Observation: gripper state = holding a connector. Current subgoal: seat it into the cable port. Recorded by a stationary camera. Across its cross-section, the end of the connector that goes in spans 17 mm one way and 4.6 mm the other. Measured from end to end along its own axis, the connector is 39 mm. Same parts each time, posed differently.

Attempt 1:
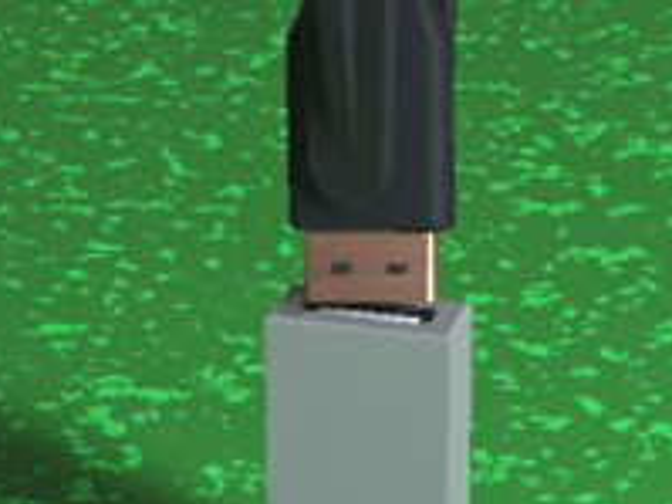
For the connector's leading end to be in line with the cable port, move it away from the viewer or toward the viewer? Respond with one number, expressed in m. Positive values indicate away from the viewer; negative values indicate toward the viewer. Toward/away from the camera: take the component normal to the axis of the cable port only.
+0.003
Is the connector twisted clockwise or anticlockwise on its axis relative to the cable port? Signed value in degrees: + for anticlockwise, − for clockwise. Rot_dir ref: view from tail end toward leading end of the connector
0
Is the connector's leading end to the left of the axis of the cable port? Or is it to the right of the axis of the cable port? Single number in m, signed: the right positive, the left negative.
+0.001
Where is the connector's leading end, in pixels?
(373, 301)
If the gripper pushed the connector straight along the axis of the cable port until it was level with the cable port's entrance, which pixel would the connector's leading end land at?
(373, 319)
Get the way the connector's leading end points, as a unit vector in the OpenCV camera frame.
[0.00, 0.98, 0.19]

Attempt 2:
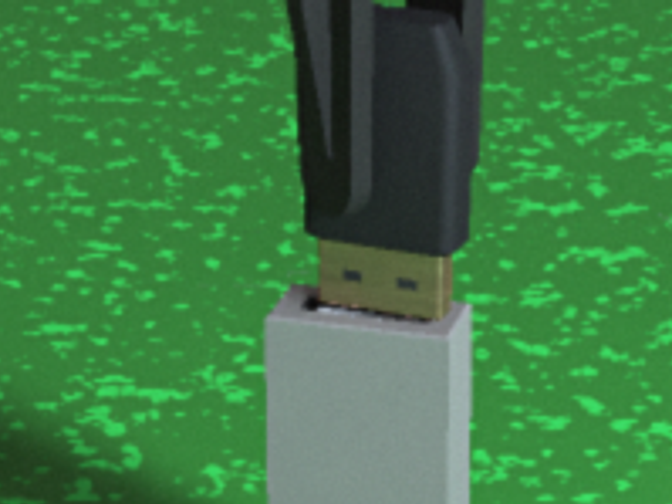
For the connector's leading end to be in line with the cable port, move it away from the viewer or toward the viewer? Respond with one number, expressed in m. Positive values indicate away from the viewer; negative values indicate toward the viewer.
+0.001
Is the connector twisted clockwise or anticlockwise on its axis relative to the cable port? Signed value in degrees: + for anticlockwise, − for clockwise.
-6
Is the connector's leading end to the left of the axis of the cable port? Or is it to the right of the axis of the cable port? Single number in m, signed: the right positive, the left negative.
+0.002
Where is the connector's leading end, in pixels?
(385, 306)
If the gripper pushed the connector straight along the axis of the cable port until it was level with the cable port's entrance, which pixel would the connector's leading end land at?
(385, 312)
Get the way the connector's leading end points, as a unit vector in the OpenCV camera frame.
[-0.06, 0.89, 0.45]

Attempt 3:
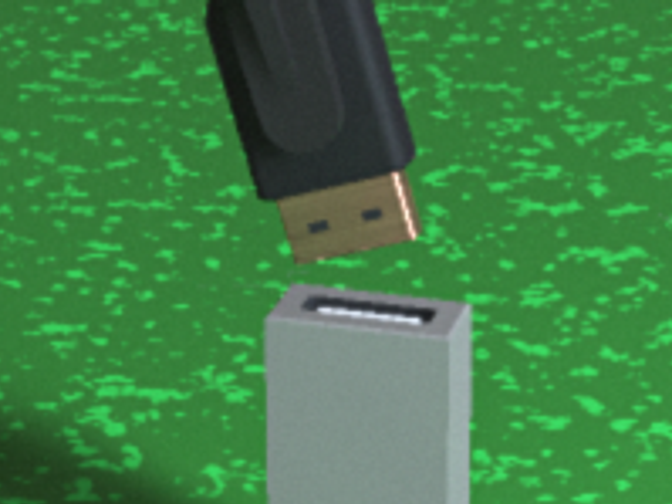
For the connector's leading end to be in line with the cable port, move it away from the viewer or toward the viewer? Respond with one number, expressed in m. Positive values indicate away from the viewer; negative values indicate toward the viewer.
-0.004
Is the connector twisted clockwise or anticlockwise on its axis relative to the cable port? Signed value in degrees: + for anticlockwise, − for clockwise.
+1
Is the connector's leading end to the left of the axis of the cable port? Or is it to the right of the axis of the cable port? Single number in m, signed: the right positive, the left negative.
-0.001
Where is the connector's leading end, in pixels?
(359, 248)
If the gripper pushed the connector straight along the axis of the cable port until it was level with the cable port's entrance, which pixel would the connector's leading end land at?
(359, 298)
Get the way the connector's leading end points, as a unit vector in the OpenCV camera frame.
[0.25, 0.91, 0.34]

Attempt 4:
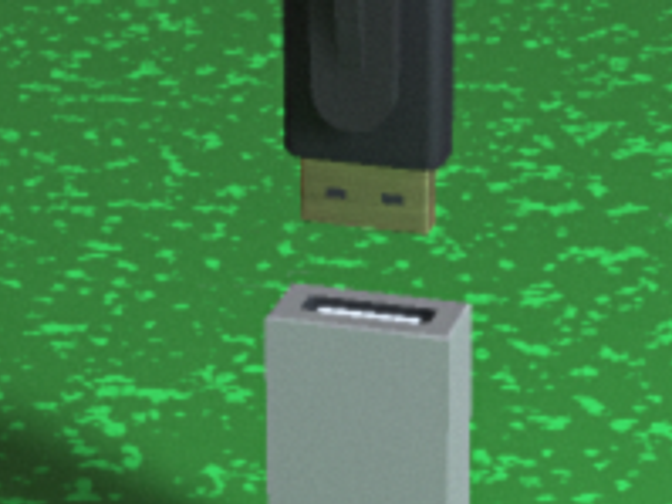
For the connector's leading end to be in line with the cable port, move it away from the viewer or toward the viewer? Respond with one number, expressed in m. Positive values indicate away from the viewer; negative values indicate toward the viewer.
0.000
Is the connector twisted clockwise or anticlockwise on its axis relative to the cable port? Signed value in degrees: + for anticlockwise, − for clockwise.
0
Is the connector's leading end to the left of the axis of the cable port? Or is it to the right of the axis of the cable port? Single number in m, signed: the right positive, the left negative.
0.000
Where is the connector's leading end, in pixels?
(368, 222)
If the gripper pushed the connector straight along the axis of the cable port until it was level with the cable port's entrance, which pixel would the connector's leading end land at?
(368, 309)
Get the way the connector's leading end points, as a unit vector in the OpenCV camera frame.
[-0.05, 0.87, 0.50]
